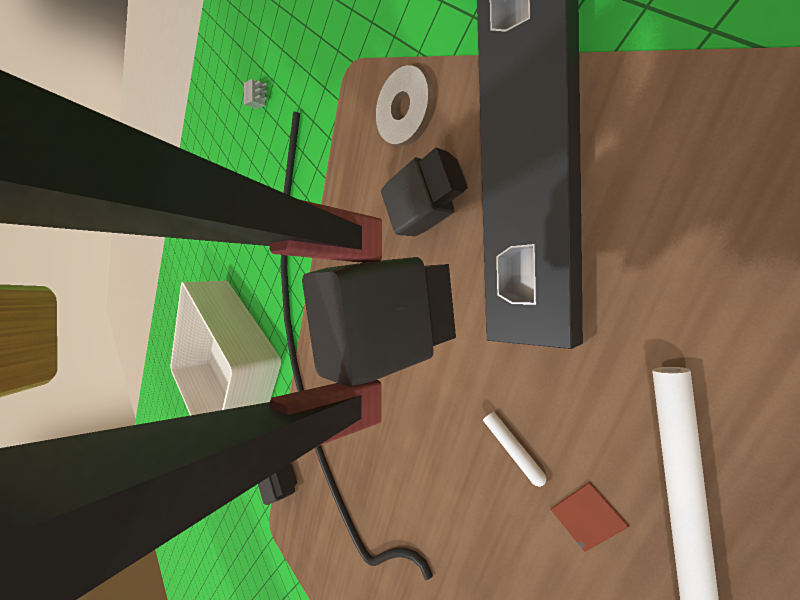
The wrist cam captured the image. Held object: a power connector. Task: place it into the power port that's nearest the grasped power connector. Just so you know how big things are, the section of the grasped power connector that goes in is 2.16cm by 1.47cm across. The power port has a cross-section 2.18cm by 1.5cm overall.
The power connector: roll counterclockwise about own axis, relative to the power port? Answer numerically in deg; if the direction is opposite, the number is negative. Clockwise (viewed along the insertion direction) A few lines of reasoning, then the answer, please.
Across its tip, its midline runs from (430, 265) to (438, 335)
Matched to the power port, that would run from (430, 265) to (438, 335)
So it's rolled about 0°
So: 0
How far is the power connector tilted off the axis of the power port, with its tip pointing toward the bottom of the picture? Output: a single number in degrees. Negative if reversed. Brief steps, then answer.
Tip at (434, 300)
30 mm back along its center line: (352, 321)
If it were straight, that would be at (357, 309)
The difference has a component of 11.7 px toward the bottom of the picture
At about 4.03 px/mm, that's 11.7 / 4.03 = 2.9 mm
Its rear end leans asin(2.9 / 30) = 6° that way, so its tip points toward the top of the picture
So: -6
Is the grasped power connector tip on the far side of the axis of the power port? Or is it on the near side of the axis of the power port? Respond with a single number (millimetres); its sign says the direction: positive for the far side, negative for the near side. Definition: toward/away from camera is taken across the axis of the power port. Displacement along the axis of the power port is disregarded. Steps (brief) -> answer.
Tip at (434, 300), power port at (515, 275)
Gap along the axis ≈ 50.4 mm
Pushed straight in, it lands at (513, 291)
Its miss has a component of 3.4 px to the far side
Scale that way ≈ 2.34 px/mm
Offset = 3.4 / 2.34 = 1.5 mm
So: 1.5
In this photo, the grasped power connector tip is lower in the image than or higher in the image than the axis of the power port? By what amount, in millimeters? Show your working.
Tip at (434, 300), power port at (515, 275)
Gap along the axis ≈ 50.4 mm
Pushed straight in, it lands at (513, 291)
Its miss has a component of 16.1 px toward the bottom of the picture
Scale that way ≈ 2.51 px/mm
Offset = 16.1 / 2.51 = 6.4 mm
So: Lower, 6.4 mm
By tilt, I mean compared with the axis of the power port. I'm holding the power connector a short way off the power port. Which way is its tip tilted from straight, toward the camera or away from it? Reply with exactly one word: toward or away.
toward
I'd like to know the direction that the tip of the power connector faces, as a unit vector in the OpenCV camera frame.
[0.74, -0.17, 0.64]
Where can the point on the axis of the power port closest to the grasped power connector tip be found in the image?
(436, 279)
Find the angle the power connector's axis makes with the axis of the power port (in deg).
8 degrees
